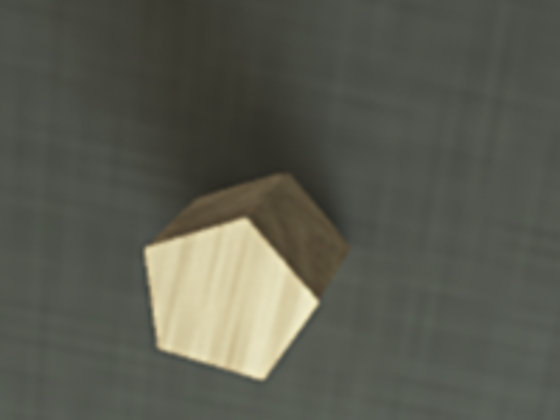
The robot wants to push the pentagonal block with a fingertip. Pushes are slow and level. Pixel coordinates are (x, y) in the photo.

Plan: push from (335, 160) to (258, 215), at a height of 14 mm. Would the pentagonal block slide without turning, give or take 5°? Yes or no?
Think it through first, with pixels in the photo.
In the photo, it goes mostly left.
The center of mass is at (248, 272). Projected to the push's height, it's at (255, 263).
The push's line passes above the center of mass.
Pushing left, above the center of mass, turns it counterclockwise.
Answer: No
